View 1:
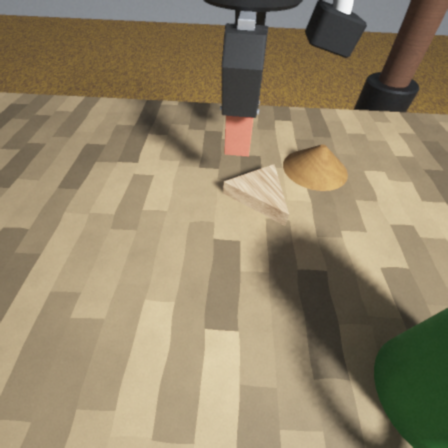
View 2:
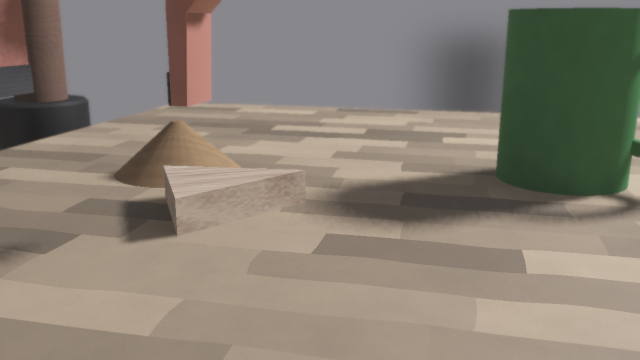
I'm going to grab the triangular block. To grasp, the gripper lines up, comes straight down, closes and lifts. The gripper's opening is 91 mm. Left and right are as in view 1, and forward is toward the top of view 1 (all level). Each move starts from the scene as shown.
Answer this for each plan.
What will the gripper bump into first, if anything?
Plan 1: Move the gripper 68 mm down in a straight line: The triangular block
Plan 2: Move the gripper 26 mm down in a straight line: Nothing
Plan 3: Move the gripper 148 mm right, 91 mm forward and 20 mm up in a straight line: Nothing
